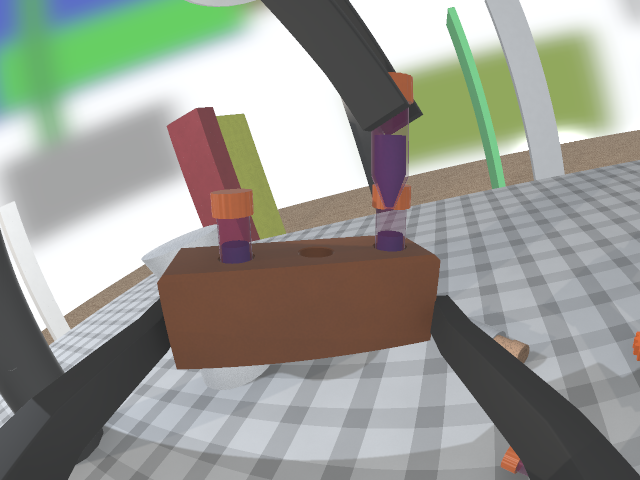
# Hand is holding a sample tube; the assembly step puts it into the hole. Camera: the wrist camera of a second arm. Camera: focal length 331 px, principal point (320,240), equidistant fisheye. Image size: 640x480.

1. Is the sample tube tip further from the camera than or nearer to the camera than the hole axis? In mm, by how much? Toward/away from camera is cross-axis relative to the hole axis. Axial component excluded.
nearer, 10.3 mm

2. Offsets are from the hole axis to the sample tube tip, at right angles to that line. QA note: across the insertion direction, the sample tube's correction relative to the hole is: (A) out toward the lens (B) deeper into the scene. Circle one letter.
B

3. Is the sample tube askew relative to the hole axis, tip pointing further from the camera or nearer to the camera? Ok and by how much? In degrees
0°
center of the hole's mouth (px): (316,251)
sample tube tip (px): (389,209)
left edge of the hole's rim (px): (298,251)
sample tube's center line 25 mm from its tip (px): (390,126)
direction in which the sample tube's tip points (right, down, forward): [0.01, 0.96, 0.27]
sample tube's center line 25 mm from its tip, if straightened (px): (390,126)
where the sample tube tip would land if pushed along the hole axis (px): (387,262)
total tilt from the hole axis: 0°
